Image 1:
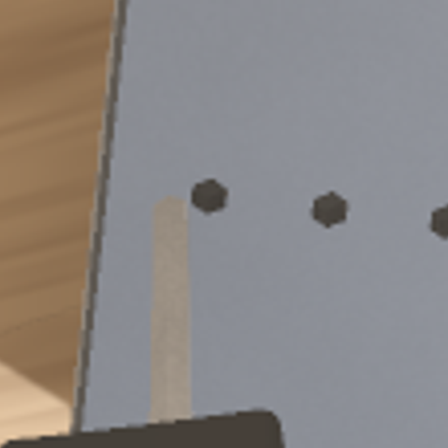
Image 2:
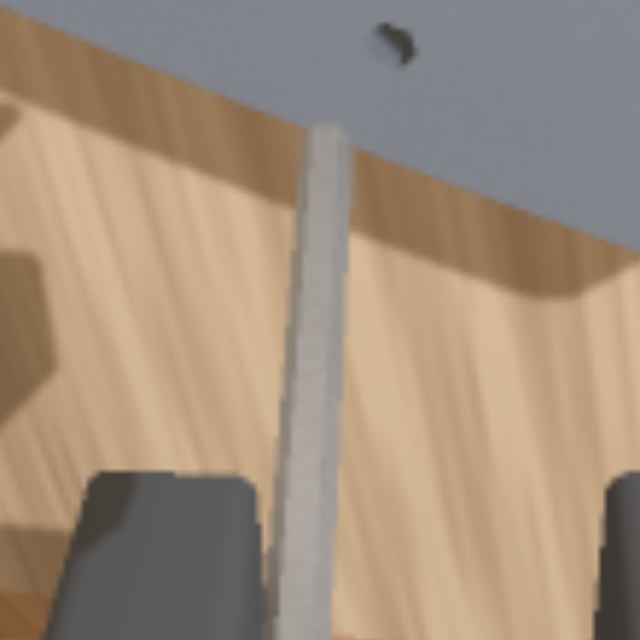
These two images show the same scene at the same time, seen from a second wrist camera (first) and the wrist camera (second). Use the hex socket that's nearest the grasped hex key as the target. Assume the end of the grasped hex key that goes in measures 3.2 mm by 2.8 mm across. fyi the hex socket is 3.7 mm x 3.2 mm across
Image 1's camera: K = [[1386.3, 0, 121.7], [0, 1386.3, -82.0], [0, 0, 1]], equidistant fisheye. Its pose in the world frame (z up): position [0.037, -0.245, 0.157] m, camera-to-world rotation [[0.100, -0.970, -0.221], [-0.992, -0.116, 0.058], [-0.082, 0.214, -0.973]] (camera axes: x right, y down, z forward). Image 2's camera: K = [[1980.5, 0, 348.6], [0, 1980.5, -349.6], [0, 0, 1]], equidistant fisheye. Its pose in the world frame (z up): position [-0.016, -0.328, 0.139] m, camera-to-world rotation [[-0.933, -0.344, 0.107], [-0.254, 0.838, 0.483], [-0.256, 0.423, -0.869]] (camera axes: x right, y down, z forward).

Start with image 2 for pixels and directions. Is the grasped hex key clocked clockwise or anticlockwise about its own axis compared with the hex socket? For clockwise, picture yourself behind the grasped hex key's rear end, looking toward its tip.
anticlockwise

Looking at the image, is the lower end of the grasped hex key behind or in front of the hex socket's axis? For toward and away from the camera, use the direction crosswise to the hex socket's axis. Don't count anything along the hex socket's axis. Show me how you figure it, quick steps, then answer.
Image 2: tip at [327, 140], hex socket at [390, 46]
Image 1: tip at [171, 208], hex socket at [209, 196]
Let g be the gap along the axis, d the offset away from image 2's camera, and s the offset to the right in image 2
s ≈ -1.3 mm
In image 2 it looks 6.8 mm out along the axis: 0.63 g + 0.77 d + 0.01 s = 6.8
In image 1 it looks -3.1 mm across the axis (right is positive): -0.99 d - 0.1 s = -3.1
Solving: g = 6.8 mm, d = 3.3 mm
So: behind

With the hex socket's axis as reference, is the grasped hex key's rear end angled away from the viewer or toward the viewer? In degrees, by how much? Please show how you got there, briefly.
If it were straight, the grasped hex key would be seen about 43° from end-on
It's seen about 39° from end-on
Its rear end leans 43 - 39 = 4° toward the viewer, so its tip points away from the viewer
So: toward, 4 degrees
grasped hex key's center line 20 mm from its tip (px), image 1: [171, 370]
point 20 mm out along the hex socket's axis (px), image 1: [202, 300]
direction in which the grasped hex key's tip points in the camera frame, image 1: [0.03, -0.43, 0.90]
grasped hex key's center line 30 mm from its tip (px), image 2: [304, 514]
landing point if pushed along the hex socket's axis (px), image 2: [355, 74]
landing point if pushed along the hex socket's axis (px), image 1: [175, 177]

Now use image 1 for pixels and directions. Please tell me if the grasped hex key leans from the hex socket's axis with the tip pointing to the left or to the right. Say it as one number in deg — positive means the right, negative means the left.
-4

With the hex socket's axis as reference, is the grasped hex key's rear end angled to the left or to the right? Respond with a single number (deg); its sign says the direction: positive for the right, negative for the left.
4
